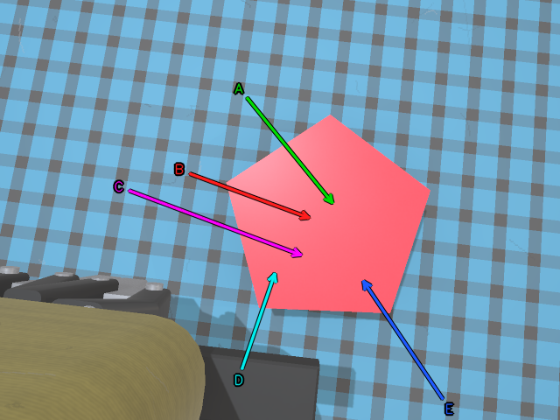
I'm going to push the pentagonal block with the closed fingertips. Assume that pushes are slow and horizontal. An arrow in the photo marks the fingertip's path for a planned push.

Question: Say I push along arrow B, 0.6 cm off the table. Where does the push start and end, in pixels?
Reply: From (190, 173) to (308, 217)

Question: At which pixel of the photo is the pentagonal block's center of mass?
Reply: (324, 220)

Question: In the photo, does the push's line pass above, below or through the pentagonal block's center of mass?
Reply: Through it

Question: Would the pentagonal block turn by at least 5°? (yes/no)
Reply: no
